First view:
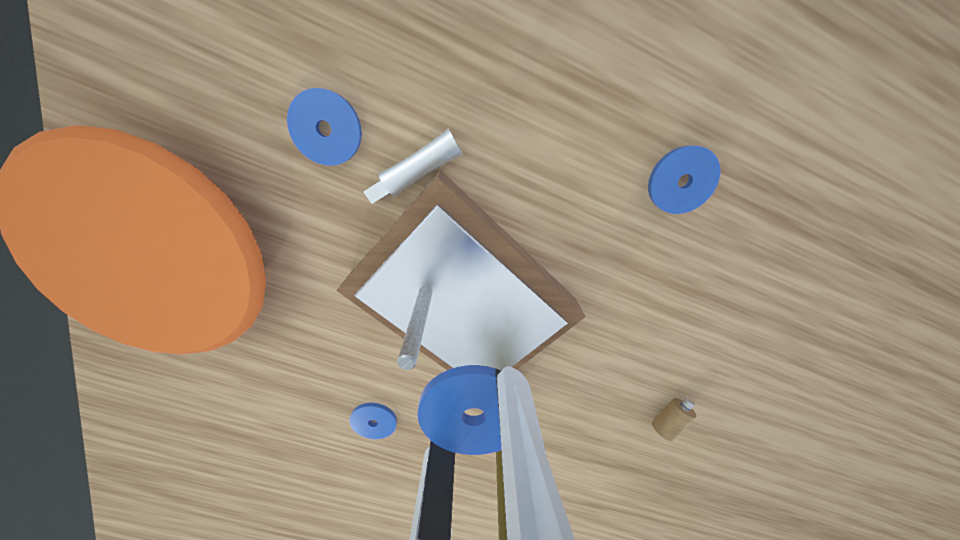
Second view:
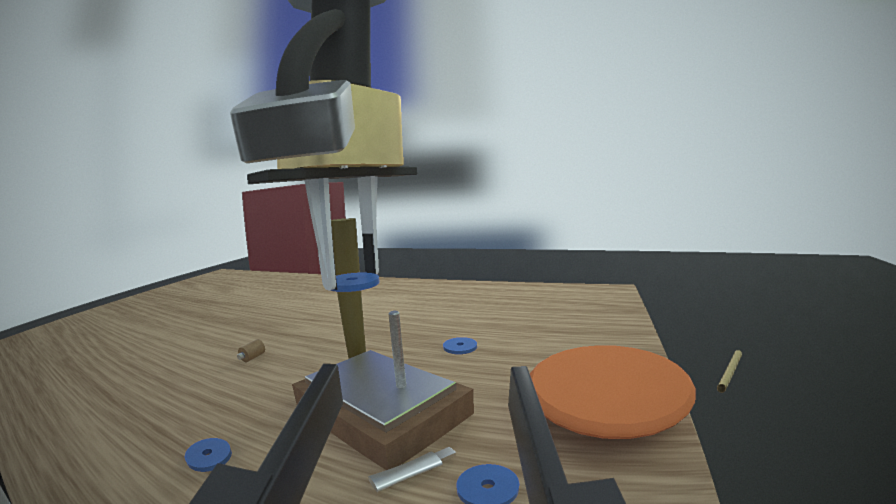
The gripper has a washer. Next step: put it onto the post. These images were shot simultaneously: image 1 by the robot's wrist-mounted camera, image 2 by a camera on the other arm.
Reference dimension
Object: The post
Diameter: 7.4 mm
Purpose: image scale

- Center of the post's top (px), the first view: (406, 363)
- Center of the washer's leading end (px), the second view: (352, 284)
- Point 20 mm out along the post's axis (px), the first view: (395, 405)
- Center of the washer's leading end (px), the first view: (474, 407)
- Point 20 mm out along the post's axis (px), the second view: (391, 283)
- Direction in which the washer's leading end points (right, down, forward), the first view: [0.00, -0.43, 0.90]
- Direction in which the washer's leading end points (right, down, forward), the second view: [0.05, 0.98, 0.18]
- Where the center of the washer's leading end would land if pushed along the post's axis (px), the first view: (474, 365)
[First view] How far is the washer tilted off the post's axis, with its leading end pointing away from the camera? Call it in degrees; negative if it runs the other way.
0
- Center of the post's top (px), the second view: (393, 311)
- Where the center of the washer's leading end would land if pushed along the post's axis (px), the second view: (355, 313)
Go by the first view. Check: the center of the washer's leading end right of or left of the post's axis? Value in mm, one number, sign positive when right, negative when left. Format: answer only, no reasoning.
25.8
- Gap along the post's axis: 20.0 mm
